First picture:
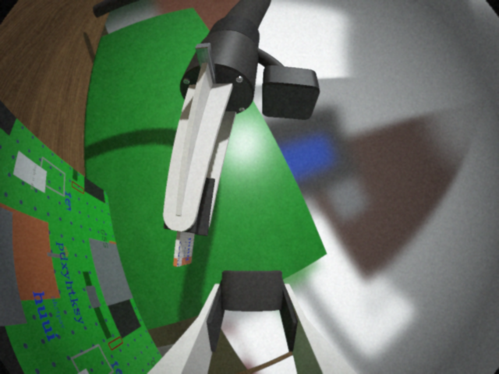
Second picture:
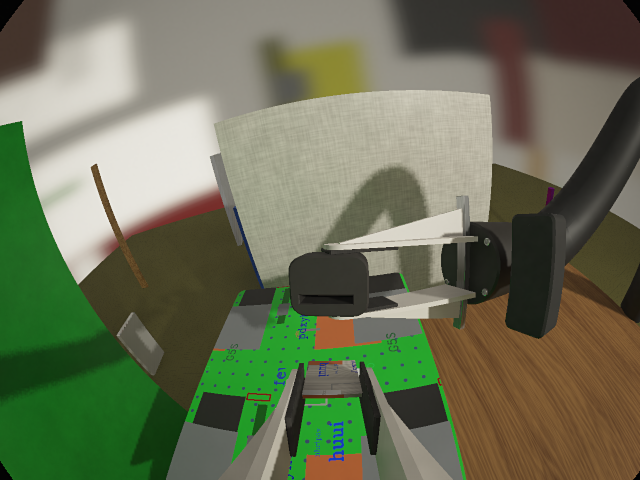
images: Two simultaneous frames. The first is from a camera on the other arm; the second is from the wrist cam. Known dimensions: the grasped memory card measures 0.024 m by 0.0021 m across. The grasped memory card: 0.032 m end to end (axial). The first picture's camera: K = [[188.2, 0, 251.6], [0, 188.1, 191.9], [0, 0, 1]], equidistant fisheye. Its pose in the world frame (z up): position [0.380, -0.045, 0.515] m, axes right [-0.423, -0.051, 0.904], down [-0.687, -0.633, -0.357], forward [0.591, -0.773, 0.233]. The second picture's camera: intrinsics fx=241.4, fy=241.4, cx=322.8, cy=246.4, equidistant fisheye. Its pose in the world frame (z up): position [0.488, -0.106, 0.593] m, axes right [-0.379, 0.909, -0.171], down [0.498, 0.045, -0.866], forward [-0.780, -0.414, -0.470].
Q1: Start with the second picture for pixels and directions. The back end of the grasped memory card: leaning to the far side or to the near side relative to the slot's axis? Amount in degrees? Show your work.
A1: Leading end at (331, 362)
30 mm back along its center line: (332, 393)
If it were straight, that would be at (321, 398)
The difference has a component of 7.2 px to the near side
At about 1.78 px/mm, that's 7.2 / 1.78 = 4.0 mm
Its back end leans asin(4.0 / 30) = 8° that way, so its leading end points to the far side
Final answer: near side, 8 degrees
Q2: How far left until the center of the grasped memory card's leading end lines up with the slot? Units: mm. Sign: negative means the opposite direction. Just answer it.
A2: 13.5
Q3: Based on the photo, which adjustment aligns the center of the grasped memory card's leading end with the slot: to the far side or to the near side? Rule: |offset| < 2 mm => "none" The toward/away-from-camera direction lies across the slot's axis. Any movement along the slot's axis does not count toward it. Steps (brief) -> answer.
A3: The second picture: leading end at (331, 362), slot at (325, 299)
The first picture: leading end at (183, 264), slot at (241, 271)
Let g be the gap along the axis, d the offset away from the second picture's camera, and s the offset to the right in the second picture
s ≈ 13.5 mm
In the second picture it looks 27.6 mm out along the axis: 0.33 g + 0.93 d - 0.16 s = 27.6
In the first picture it looks 1.9 mm out along the axis: 1.0 g + 0.01 s = 1.9
Solving: g = 1.8 mm, d = 31.4 mm
Final answer: near side
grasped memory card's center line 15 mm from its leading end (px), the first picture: (185, 239)
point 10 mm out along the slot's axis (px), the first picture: (241, 254)
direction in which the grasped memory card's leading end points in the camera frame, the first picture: [-0.09, 0.96, -0.27]
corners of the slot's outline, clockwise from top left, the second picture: (299, 295), (352, 295), (353, 304), (299, 303)
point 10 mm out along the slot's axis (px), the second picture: (322, 306)
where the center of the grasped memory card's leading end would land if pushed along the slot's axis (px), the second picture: (332, 360)
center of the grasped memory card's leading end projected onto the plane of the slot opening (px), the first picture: (182, 267)
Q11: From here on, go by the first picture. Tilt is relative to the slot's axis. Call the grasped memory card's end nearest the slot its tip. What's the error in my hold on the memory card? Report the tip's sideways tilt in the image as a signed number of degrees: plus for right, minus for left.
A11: -3°
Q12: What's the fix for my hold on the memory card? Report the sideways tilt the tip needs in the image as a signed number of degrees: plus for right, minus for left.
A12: 3°
